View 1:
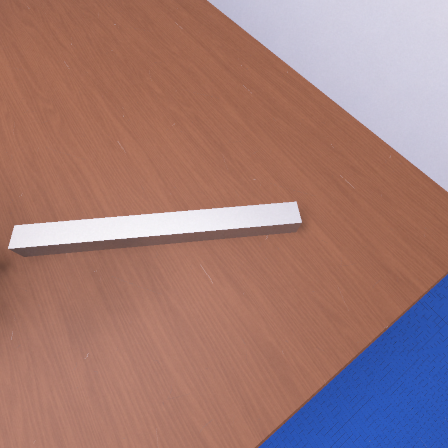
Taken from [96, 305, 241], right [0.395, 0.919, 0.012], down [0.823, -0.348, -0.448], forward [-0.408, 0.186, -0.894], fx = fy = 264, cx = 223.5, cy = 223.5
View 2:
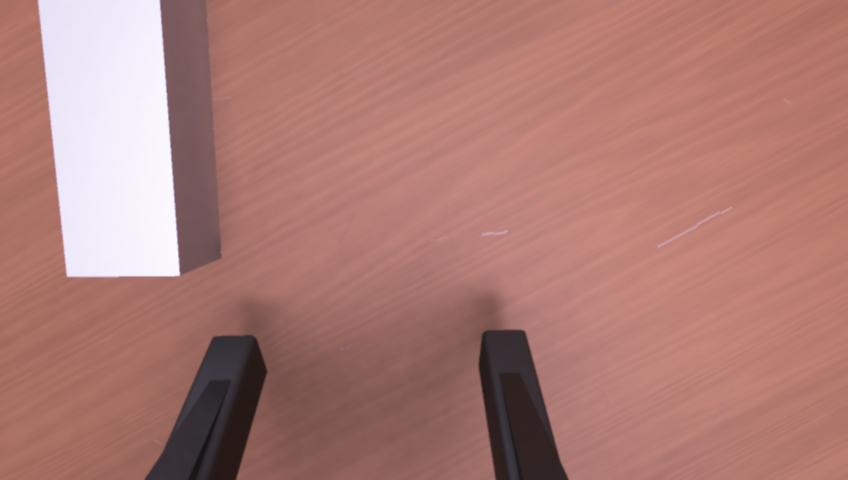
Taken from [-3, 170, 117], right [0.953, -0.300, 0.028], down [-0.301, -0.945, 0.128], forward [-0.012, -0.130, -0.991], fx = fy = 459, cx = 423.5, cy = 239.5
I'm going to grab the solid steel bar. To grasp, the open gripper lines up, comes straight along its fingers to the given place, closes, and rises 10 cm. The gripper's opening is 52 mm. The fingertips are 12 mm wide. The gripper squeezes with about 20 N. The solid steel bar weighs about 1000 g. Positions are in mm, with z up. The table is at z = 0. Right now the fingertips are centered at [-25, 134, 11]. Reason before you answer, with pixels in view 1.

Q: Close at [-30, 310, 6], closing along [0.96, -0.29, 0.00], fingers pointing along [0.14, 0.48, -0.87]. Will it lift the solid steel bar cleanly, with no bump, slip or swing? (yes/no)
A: Open fingertips: [175, 201] and [177, 248]
Their height above the table: 6 mm
Way in: clear.
The fingers overlap it by 21 mm from their tips.
Width at the pads: 23 mm
Once gripped, the pads press on it head-on.
Weight: about 1000 g
Center of mass: [161, 229]
The pads can hold that.
Answer: yes
